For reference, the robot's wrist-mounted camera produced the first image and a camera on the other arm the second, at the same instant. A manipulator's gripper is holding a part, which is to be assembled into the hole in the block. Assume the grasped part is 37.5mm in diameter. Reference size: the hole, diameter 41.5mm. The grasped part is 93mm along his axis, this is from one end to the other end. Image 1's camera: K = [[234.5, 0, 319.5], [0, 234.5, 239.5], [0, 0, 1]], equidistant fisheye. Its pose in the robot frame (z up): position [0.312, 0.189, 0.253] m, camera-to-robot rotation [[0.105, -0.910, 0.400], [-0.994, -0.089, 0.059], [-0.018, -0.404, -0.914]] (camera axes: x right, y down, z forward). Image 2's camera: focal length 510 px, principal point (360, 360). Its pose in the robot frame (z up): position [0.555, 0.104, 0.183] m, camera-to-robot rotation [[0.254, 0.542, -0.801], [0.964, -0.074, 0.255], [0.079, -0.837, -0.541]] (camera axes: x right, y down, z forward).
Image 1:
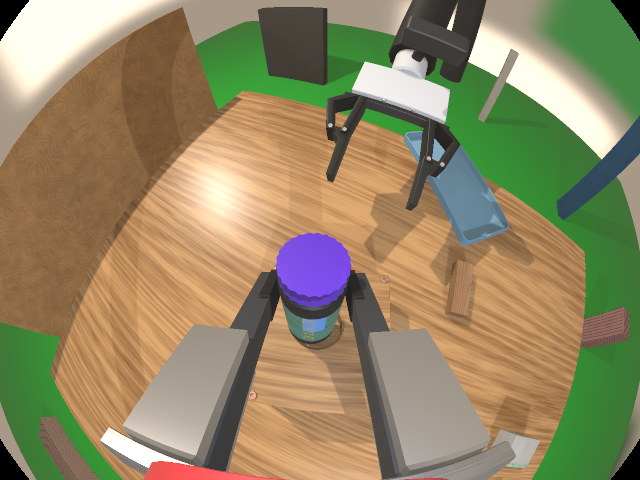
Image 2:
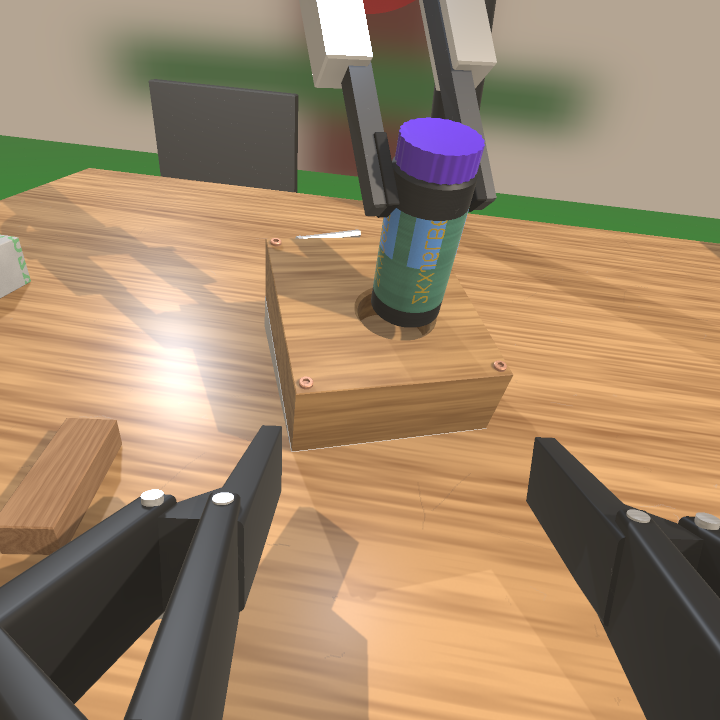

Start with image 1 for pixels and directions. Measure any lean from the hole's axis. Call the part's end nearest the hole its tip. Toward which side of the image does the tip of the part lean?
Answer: Left
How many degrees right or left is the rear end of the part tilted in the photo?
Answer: 2.3° right.
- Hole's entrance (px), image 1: (317, 323)
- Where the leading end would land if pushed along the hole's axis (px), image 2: (403, 310)
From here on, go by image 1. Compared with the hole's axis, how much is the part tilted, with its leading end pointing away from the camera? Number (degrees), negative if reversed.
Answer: -0.7
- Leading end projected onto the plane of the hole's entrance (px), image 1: (311, 323)
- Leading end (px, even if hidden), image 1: (311, 322)
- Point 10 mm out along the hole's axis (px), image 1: (317, 319)
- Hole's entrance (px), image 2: (395, 311)
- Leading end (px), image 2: (404, 306)
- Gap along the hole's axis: 2.9 mm
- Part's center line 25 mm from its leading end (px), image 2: (412, 269)
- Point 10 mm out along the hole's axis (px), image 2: (399, 297)
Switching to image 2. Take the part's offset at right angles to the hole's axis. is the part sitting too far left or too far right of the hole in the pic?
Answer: too far right
